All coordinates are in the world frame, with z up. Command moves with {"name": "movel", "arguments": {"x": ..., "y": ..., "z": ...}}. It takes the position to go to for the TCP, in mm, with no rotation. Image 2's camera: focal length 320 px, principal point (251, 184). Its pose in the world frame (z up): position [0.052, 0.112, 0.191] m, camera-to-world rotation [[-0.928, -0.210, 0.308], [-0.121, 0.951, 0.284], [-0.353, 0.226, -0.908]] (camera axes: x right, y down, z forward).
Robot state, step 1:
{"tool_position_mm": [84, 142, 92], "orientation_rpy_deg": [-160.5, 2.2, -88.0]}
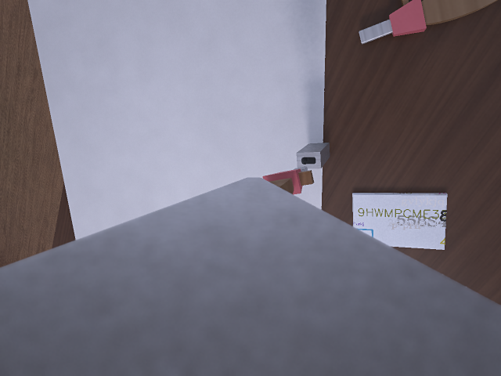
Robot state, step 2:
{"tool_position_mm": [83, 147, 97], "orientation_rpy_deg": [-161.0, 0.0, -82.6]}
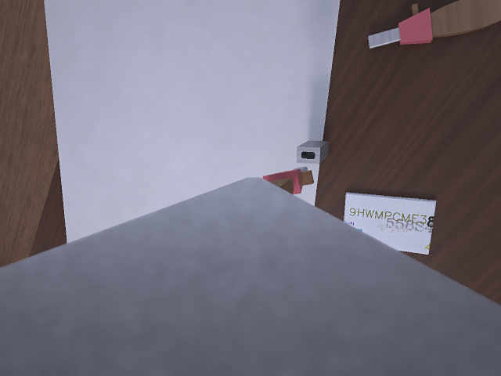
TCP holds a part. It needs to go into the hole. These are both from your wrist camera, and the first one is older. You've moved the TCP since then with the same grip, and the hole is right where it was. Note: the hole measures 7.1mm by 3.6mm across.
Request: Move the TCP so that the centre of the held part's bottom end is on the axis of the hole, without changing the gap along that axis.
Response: {"name": "movel", "arguments": {"x": 84, "y": 142, "z": 97}}
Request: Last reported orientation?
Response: [-161.0, 0.0, -82.6]
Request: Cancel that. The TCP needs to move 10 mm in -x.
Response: {"name": "movel", "arguments": {"x": 73, "y": 147, "z": 97}}
